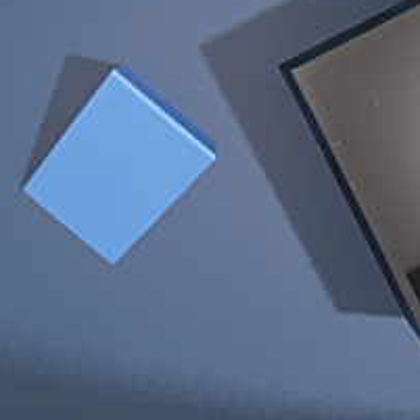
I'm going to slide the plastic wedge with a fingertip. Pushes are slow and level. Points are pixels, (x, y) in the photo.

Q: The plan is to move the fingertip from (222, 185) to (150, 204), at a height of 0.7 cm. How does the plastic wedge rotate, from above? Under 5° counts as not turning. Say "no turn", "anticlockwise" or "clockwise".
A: clockwise
